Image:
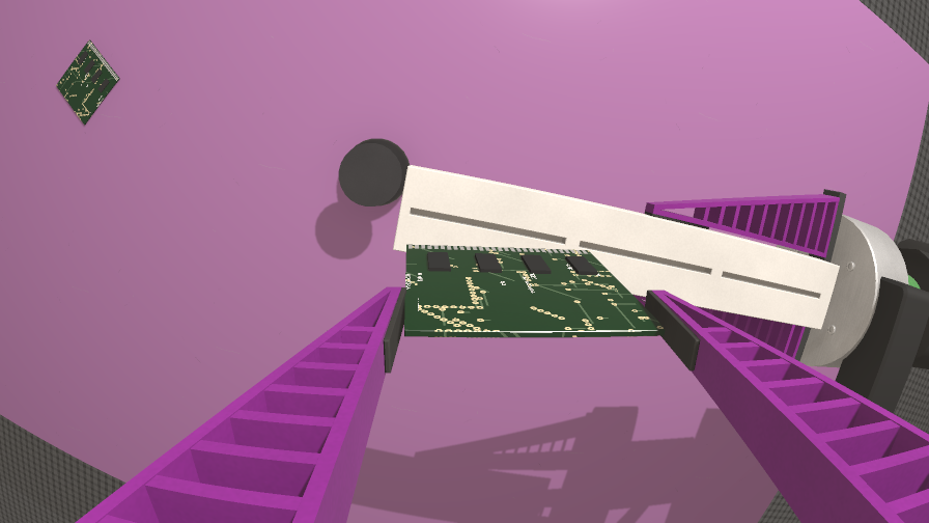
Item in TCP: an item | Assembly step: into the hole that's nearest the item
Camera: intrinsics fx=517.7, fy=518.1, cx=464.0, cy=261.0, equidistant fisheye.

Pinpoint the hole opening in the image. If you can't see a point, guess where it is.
[489, 226]
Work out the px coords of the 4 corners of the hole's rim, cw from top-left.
[411, 208], [565, 238], [564, 244], [410, 214]
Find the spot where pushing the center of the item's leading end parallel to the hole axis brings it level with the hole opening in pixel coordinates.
[492, 234]
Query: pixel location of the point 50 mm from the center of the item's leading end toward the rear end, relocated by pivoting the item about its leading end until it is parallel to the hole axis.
[520, 291]
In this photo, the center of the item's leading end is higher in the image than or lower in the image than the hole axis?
lower
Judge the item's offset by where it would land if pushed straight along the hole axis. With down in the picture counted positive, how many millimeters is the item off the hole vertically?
3 mm
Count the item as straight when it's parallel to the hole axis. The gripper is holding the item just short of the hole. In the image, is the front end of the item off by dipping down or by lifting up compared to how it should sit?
up
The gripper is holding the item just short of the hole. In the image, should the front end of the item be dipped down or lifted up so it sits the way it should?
down
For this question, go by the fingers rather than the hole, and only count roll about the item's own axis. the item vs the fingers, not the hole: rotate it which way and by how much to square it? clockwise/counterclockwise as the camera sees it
counterclockwise, 3°
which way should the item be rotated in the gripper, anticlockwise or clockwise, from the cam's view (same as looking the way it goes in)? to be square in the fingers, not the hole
anticlockwise
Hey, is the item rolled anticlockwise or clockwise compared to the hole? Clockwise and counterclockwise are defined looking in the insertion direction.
anticlockwise
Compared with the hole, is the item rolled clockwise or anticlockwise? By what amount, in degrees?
anticlockwise, 8°
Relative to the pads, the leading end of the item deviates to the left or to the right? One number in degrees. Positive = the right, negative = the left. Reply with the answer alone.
-6
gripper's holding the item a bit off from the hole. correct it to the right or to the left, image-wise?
to the left
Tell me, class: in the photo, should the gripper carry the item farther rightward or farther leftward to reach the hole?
It should carry it farther leftward.
